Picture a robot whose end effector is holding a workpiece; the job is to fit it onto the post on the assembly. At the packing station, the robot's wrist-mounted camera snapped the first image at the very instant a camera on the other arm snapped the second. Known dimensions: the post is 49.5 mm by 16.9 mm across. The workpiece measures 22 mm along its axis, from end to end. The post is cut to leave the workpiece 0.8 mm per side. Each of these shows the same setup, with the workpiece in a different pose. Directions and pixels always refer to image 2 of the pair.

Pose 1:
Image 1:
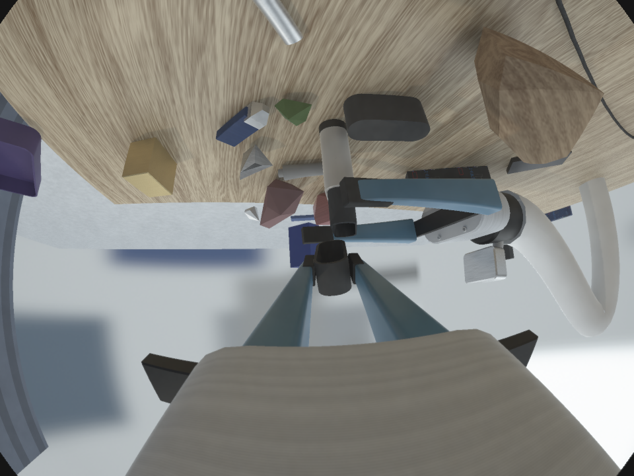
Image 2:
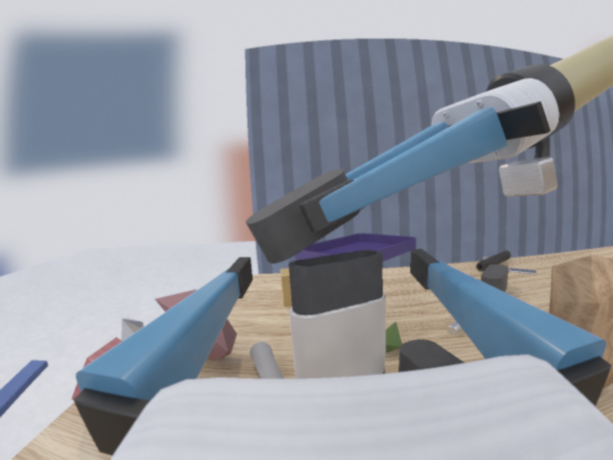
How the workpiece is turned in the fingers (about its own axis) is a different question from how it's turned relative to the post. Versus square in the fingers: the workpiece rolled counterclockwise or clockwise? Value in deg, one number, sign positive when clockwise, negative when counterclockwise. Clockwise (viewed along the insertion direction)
-2.8
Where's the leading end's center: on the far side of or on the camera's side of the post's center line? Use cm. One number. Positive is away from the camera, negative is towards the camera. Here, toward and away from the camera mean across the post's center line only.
0.8
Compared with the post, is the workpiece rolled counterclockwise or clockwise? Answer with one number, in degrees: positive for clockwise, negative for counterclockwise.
2.6
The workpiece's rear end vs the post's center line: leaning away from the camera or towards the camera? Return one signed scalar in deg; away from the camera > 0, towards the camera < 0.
-13.2
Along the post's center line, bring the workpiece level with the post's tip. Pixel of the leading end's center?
(316, 255)

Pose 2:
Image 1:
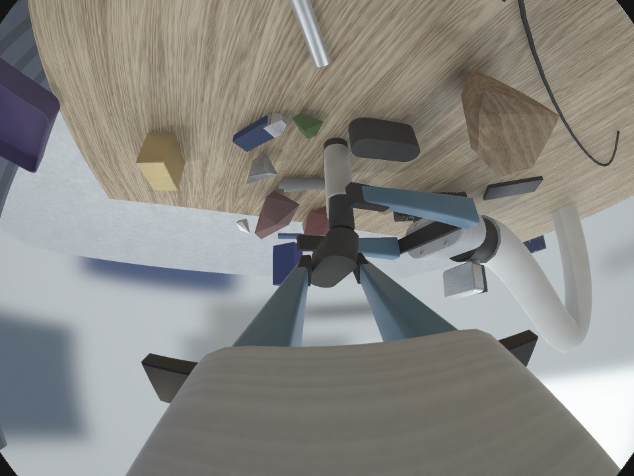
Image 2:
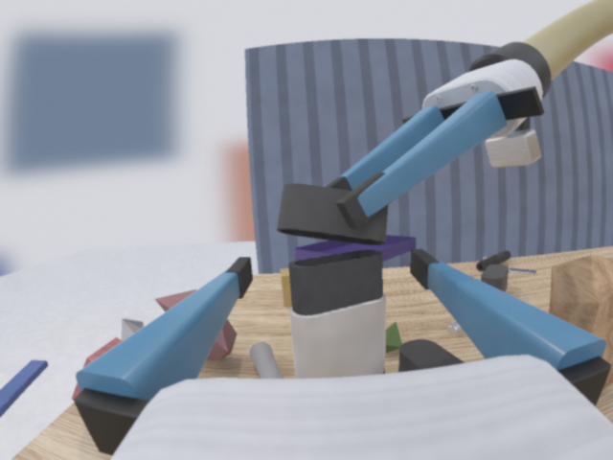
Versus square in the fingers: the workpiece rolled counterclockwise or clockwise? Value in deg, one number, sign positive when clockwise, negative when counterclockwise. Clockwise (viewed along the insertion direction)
22.0
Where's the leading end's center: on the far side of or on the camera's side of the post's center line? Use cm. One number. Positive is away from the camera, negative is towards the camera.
0.6
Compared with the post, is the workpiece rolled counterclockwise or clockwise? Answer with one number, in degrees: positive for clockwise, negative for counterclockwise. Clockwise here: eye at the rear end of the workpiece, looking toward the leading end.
20.4
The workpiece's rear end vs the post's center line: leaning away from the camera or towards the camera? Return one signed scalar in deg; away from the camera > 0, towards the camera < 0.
17.6
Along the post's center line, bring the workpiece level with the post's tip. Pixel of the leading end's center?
(332, 255)

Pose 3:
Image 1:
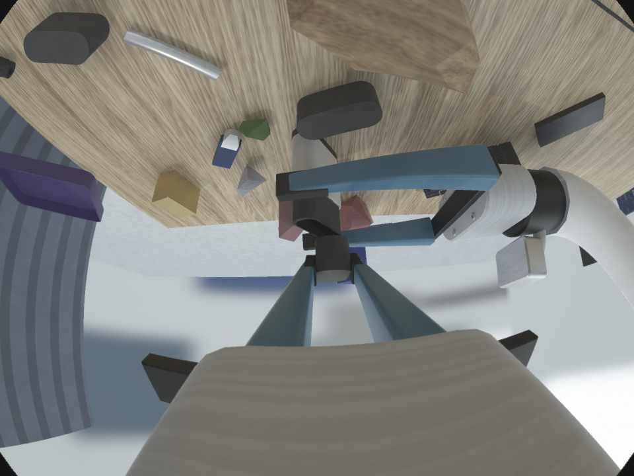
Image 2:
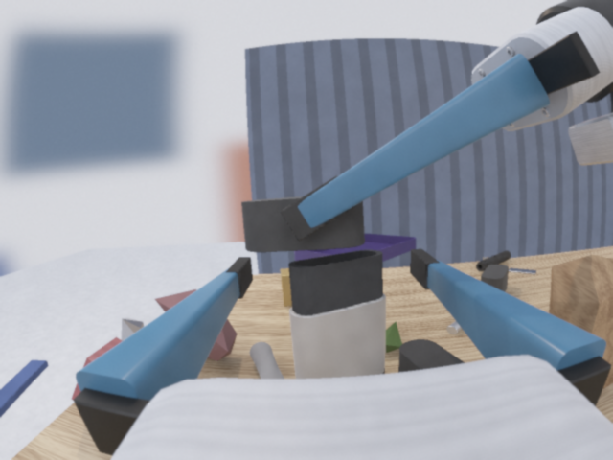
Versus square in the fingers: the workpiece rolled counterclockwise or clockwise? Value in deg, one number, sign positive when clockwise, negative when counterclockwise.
0.0
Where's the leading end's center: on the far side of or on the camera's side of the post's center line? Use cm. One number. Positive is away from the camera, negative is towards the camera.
-0.8
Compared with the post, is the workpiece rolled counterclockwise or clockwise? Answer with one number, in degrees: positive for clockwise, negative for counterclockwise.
28.0
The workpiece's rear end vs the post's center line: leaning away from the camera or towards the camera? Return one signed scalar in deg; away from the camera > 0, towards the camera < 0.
0.0
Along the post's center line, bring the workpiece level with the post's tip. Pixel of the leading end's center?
(305, 263)

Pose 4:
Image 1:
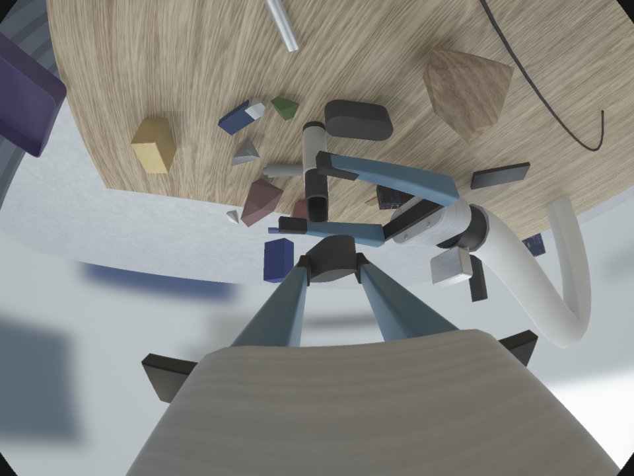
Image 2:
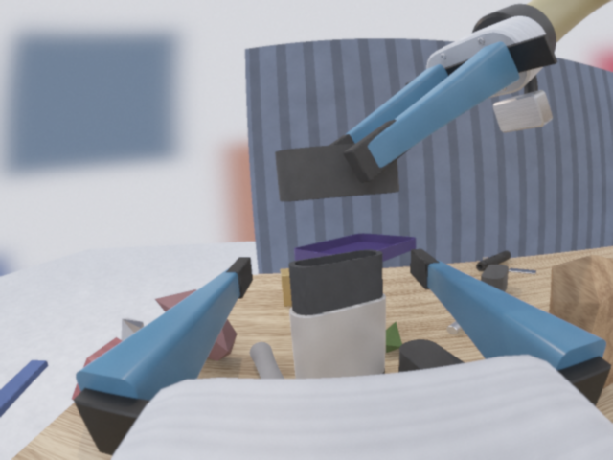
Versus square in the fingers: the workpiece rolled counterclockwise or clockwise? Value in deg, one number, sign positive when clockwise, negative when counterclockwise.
22.9
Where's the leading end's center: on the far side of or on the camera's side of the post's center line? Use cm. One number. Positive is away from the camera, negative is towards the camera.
-0.6
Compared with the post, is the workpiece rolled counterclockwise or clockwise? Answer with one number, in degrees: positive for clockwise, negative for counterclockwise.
22.9
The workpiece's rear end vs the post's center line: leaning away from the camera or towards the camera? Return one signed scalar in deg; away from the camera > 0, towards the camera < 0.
-2.0
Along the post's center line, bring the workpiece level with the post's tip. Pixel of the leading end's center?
(343, 260)

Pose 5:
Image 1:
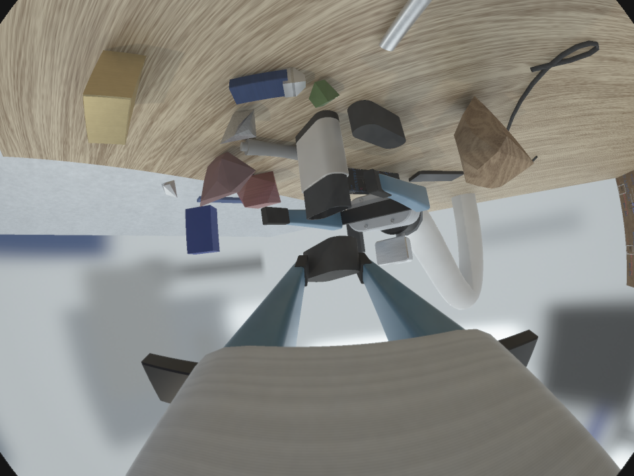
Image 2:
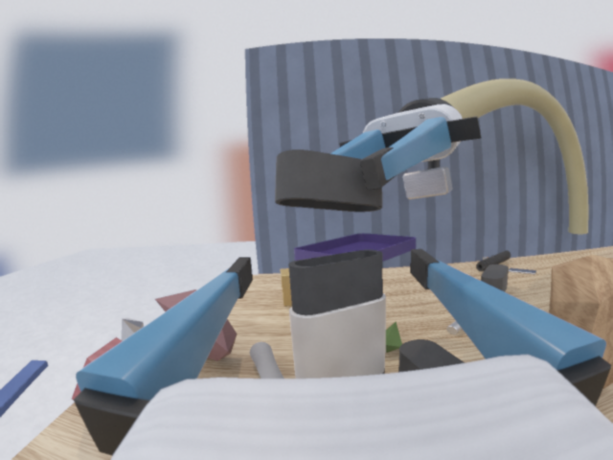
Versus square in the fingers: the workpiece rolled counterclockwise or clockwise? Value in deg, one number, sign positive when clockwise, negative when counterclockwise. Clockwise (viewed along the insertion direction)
30.3
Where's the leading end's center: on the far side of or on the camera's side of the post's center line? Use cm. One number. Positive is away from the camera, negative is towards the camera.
0.2
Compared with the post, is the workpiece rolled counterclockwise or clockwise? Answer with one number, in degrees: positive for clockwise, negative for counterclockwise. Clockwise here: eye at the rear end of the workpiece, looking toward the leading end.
0.7
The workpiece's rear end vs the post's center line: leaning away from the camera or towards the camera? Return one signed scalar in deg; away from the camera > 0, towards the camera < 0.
13.7
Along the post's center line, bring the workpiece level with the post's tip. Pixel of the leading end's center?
(333, 257)

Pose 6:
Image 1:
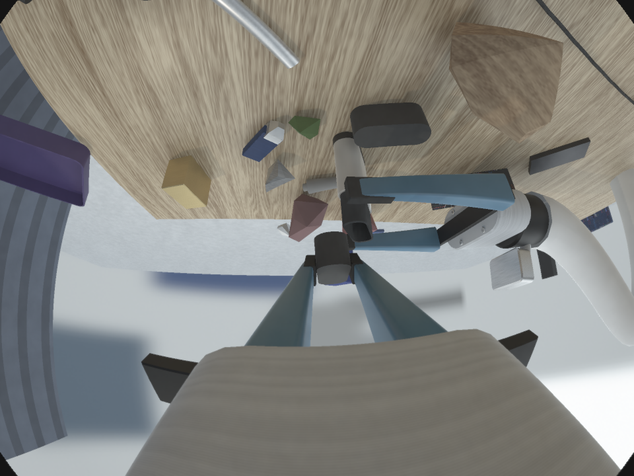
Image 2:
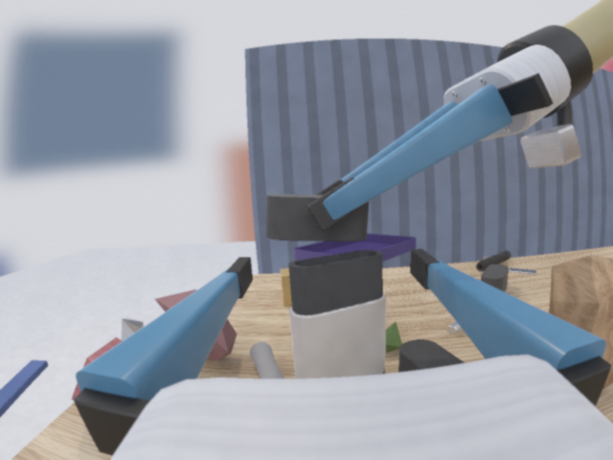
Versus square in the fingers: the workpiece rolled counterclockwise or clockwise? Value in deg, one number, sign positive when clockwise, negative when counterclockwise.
-0.1
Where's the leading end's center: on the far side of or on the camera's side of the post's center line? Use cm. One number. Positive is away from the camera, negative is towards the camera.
2.0
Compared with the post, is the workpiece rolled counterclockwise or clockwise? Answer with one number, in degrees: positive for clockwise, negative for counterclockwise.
17.4
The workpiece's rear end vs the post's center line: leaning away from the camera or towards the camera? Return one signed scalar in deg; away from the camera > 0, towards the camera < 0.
-1.9
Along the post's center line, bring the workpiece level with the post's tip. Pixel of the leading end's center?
(317, 250)
